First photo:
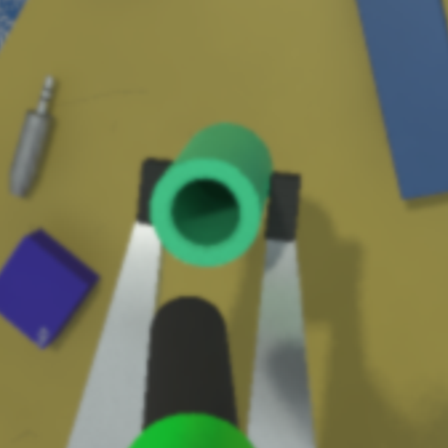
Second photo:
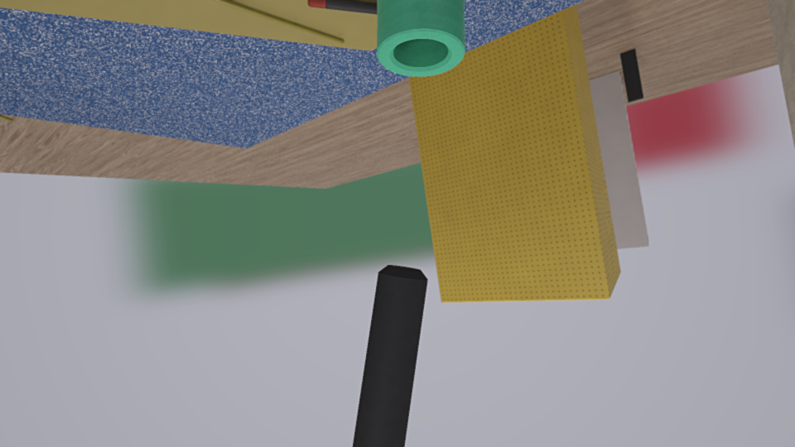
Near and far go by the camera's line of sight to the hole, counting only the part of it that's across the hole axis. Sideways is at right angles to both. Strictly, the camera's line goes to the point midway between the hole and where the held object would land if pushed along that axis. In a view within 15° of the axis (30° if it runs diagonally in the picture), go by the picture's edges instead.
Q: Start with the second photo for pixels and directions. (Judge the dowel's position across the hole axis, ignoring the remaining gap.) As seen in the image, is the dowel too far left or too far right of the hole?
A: Too far left

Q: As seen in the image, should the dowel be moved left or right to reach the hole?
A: Right

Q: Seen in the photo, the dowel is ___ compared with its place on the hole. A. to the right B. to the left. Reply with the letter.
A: B

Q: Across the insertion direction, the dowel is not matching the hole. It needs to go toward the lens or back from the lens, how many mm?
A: Back from the lens, 4.4 mm.

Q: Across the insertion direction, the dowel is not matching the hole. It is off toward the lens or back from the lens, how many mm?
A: Toward the lens, 4.4 mm.

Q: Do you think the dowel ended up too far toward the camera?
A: Yes

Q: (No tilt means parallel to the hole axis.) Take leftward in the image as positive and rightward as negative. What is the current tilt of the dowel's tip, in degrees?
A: -8°
